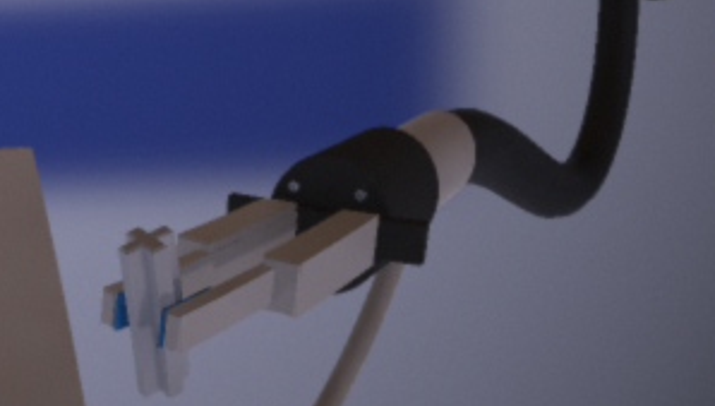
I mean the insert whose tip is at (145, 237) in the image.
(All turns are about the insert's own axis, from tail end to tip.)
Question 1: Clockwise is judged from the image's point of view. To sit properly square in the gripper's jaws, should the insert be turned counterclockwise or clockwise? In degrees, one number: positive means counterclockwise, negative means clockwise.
18
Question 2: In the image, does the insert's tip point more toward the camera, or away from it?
toward
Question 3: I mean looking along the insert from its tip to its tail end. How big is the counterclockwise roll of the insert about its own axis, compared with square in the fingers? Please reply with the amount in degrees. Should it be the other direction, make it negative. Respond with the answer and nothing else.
-18
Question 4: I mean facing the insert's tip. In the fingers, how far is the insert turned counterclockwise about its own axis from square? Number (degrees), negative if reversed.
-18
